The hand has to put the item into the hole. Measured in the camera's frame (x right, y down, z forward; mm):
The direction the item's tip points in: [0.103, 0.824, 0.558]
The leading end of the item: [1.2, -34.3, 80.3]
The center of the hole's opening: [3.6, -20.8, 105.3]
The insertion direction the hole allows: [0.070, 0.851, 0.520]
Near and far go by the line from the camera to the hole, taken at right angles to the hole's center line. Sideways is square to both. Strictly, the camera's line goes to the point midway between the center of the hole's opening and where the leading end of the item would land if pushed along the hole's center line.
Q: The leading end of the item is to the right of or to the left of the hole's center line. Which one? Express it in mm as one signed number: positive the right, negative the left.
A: -0.6
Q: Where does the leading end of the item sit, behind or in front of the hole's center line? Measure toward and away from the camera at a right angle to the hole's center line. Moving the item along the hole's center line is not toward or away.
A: in front
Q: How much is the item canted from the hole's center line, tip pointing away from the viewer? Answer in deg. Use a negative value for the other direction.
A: 3
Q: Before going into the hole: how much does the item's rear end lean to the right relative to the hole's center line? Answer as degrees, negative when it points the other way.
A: -2
